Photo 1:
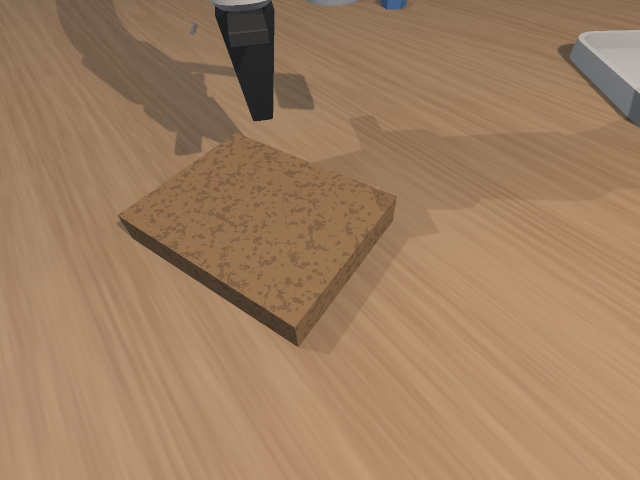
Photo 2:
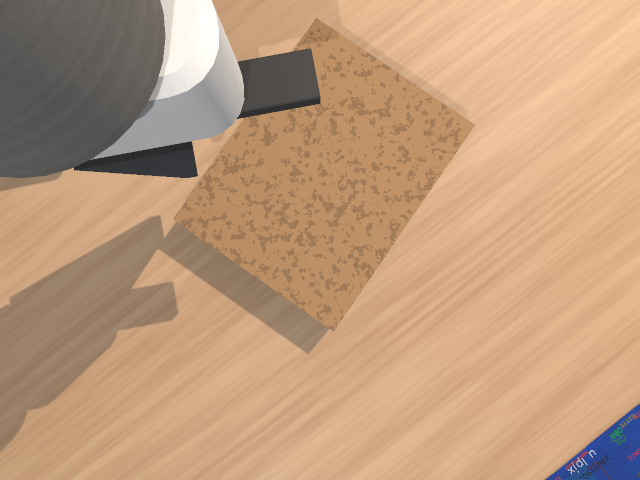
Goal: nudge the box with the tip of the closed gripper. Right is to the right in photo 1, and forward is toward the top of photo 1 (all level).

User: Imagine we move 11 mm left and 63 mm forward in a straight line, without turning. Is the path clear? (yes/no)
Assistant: yes
